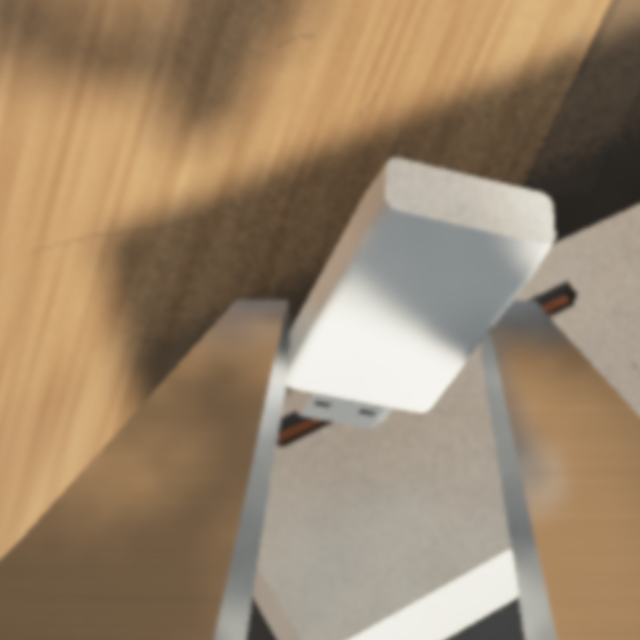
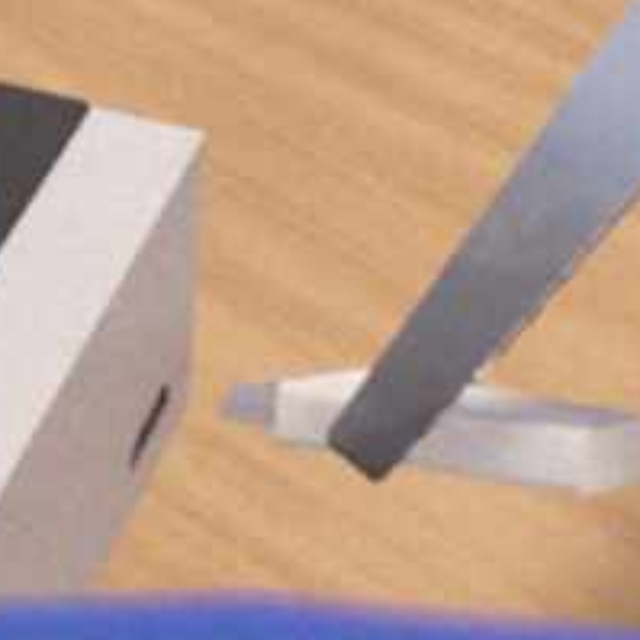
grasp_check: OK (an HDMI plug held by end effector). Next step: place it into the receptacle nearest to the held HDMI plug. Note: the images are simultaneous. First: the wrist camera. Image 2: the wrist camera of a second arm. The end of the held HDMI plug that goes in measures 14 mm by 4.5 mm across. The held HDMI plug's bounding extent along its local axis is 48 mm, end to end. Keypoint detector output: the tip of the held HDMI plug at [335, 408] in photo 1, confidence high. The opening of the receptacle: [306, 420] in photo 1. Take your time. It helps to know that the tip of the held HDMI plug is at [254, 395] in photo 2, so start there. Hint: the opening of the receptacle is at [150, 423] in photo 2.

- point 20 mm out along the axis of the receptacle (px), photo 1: [297, 331]
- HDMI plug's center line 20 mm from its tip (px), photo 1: [384, 333]
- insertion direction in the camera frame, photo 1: [0.01, 0.72, 0.69]
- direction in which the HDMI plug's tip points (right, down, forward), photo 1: [-0.33, 0.58, 0.75]
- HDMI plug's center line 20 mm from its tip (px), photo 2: [398, 418]
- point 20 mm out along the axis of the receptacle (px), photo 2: [304, 462]
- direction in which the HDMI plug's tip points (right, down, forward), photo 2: [-0.84, -0.09, 0.54]
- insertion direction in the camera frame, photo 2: [-0.95, -0.22, 0.20]
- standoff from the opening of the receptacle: 13.1 mm
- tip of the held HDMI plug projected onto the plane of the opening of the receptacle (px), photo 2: [151, 369]
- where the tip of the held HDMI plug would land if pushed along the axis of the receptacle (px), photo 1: [339, 464]
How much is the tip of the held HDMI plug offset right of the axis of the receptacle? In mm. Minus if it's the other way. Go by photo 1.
4.3
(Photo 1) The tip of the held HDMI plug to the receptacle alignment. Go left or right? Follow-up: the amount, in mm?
4.3 mm left
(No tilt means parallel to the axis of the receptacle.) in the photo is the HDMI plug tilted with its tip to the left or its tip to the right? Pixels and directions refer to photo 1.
left
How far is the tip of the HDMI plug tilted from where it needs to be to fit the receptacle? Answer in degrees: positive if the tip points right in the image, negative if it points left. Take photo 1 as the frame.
-19°
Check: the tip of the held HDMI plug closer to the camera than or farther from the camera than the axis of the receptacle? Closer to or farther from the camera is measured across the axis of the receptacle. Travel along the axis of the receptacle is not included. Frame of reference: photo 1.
closer
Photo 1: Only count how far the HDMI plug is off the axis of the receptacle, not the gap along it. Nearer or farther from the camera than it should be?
nearer
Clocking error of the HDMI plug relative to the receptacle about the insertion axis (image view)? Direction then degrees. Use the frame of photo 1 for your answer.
CW 31 deg
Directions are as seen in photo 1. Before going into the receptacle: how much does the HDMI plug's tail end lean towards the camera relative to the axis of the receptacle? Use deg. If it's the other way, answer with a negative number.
11
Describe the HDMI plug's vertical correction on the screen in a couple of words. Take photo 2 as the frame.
Move it down
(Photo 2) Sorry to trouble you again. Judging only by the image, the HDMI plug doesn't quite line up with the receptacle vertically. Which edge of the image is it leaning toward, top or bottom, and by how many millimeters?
Top, 6.4 mm
